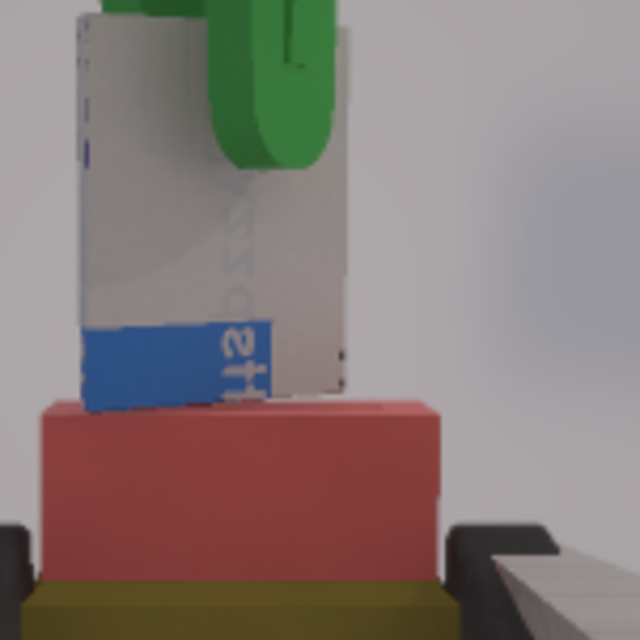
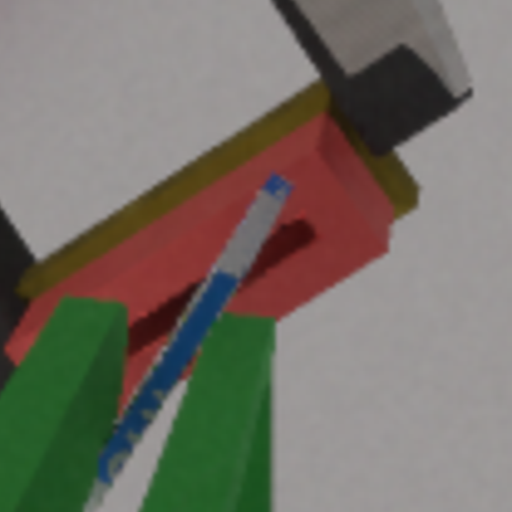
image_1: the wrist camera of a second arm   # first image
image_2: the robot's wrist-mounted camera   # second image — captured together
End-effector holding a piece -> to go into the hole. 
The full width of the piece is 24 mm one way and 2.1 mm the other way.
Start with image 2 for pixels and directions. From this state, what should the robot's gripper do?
Swing the piece's rear end 3 degrees right and 2 degrees farther from the camera, pivoting on its leading end. Turn it 24 degrees clockwise, as seen from its rear end. Shift the piece 1.1 mm left and 1.5 mm farther from the camera. Then guide it straight in.
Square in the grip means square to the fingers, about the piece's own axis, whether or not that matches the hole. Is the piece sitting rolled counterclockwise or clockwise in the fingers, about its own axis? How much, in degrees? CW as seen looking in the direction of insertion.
clockwise, 26 degrees
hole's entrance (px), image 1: (239, 407)
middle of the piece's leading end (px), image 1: (217, 401)
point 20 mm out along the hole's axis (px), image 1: (239, 173)
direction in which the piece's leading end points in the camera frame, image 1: [0.00, 0.99, 0.12]
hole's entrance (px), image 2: (193, 301)
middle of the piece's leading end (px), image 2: (211, 292)
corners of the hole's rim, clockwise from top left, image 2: (72, 362), (302, 216), (318, 238), (88, 384)
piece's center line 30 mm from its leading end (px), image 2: (151, 397)
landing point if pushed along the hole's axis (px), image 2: (211, 291)
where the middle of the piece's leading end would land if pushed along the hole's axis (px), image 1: (217, 407)
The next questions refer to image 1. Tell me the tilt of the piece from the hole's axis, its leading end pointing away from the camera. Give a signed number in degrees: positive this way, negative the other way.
4
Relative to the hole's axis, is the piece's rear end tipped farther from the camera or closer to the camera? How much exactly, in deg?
closer, 4 degrees
